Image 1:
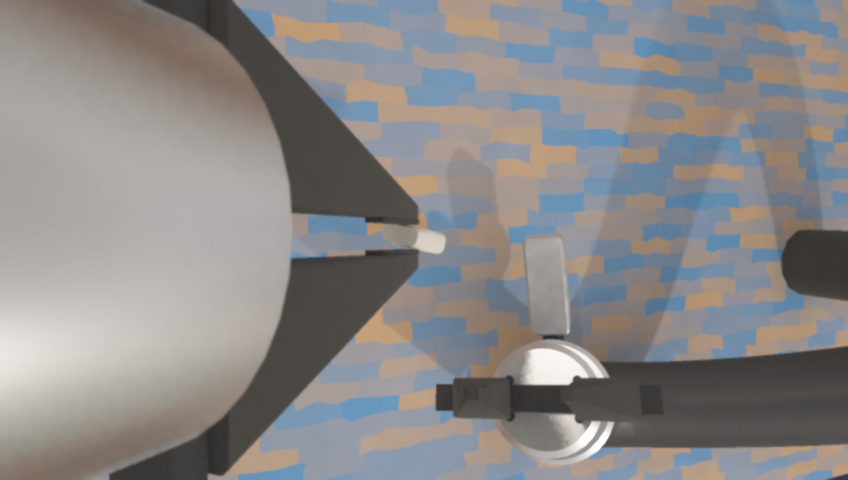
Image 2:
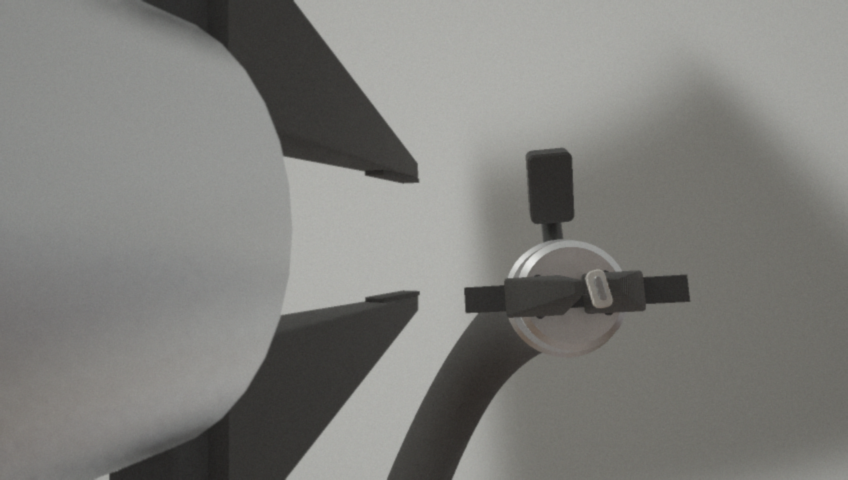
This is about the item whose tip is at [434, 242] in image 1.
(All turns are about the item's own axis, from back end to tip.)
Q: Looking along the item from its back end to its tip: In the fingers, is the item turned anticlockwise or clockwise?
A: clockwise
